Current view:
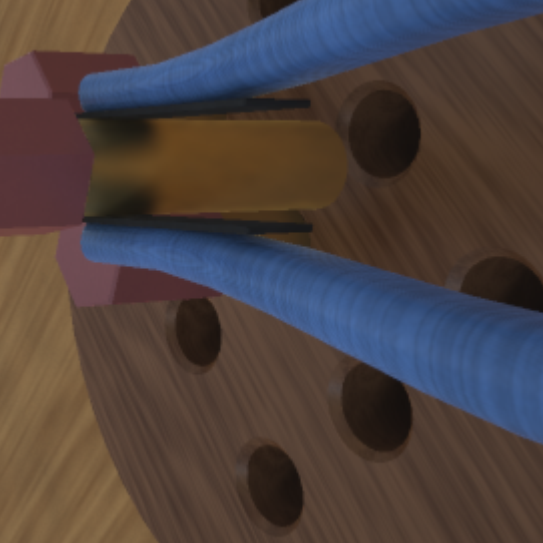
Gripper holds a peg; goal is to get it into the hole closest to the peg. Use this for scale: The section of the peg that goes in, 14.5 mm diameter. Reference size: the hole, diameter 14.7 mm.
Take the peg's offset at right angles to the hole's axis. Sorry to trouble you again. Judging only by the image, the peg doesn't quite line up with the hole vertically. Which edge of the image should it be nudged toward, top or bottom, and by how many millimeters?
Top, 5 mm
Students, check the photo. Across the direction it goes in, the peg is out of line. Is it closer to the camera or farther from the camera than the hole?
Farther
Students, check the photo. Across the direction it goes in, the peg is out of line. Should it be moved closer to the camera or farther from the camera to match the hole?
Closer
